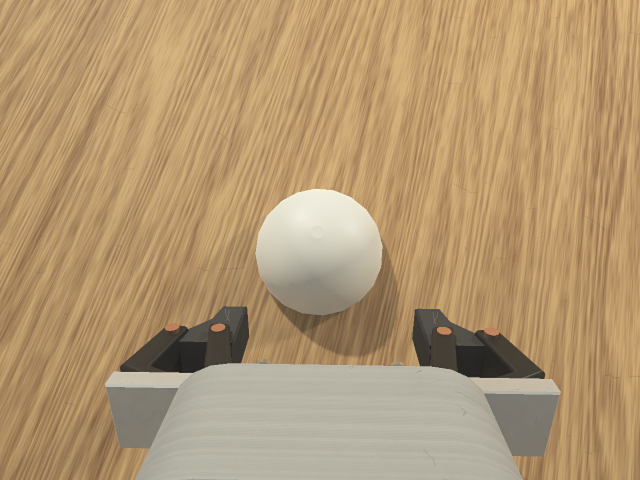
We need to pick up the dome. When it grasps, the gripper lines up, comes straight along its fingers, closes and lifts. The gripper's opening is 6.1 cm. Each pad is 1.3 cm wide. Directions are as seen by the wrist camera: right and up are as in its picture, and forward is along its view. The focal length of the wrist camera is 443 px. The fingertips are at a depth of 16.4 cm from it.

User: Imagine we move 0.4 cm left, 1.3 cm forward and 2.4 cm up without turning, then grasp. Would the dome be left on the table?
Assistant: Yes

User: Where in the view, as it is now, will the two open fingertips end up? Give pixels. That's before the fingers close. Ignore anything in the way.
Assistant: (244, 255) and (397, 257)

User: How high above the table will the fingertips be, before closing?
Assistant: 2.2 cm
